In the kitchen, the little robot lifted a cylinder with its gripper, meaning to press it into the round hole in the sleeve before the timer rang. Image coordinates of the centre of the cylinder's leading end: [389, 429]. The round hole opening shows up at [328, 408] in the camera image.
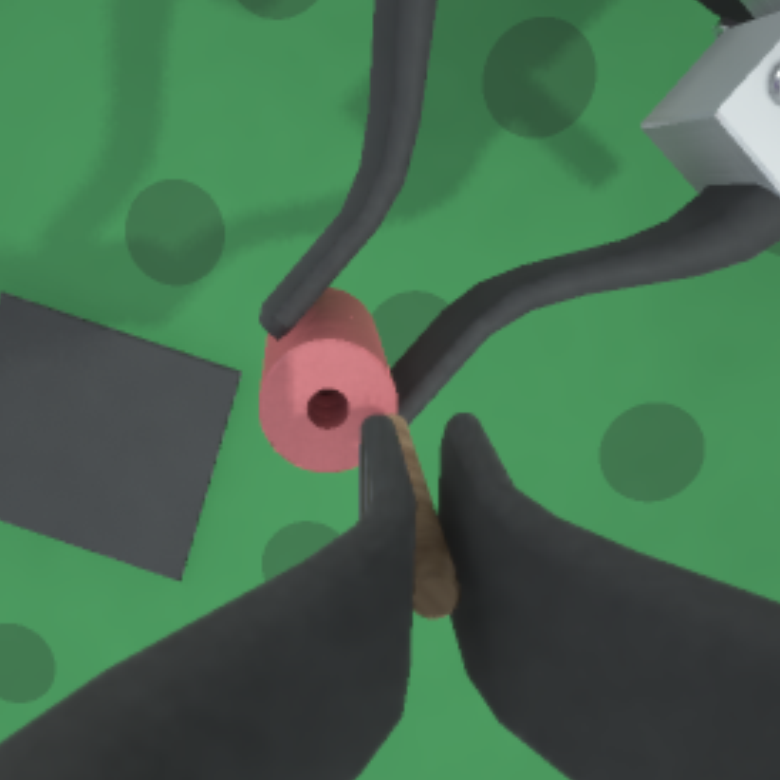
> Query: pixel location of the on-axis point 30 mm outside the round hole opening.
[336, 509]

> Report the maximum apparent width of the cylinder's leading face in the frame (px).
36

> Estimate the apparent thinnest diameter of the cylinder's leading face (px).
34

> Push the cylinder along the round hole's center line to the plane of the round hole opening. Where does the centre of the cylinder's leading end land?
[387, 420]

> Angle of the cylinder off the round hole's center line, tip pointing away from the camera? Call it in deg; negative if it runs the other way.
0

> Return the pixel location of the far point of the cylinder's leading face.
[392, 446]

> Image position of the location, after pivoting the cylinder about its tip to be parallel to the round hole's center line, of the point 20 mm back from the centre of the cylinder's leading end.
[407, 496]

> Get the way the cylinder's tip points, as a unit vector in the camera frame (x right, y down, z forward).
[0.00, -0.41, 0.91]

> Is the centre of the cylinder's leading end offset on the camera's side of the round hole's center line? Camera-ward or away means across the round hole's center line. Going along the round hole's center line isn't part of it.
no

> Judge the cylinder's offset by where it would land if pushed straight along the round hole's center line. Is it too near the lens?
No
